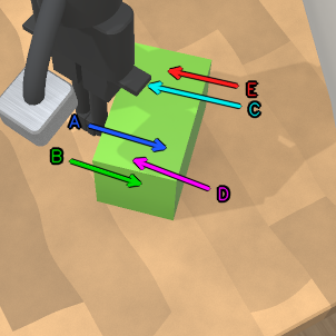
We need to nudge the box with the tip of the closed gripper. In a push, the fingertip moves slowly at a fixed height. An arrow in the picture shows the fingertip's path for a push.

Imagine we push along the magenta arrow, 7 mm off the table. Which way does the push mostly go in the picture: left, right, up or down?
left

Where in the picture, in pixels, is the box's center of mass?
[153, 131]

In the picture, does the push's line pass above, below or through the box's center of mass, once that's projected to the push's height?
Below it

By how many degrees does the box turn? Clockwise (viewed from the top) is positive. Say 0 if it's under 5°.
40
